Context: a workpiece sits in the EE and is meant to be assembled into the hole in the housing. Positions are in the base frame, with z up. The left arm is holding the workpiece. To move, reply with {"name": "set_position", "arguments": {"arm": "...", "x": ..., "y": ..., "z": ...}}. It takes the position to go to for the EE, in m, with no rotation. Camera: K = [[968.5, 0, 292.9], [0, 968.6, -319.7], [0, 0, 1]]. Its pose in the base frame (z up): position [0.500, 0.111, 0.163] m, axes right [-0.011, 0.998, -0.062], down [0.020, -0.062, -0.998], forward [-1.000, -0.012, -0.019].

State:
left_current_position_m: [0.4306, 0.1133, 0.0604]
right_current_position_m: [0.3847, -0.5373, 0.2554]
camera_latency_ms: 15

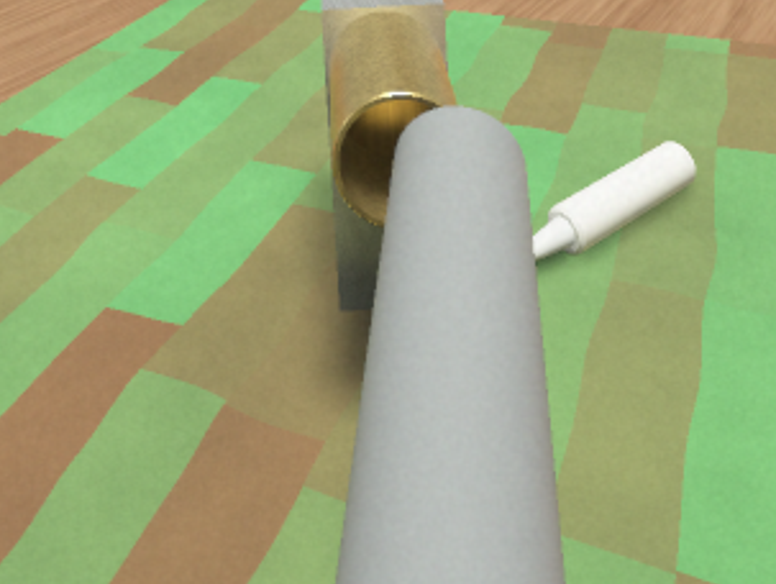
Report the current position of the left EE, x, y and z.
[0.4306, 0.1133, 0.0604]

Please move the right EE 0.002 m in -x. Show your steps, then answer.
Now at [0.3847, -0.5373, 0.2554]
Move by [-0.0020, 0.0000, 0.0000]
x: 0.3847 - 0.0020 = 0.3827
y: -0.5373 + 0.0000 = -0.5373
z: 0.2554 + 0.0000 = 0.2554
Final answer: {"name": "set_position", "arguments": {"arm": "right", "x": 0.3827, "y": -0.5373, "z": 0.2554}}
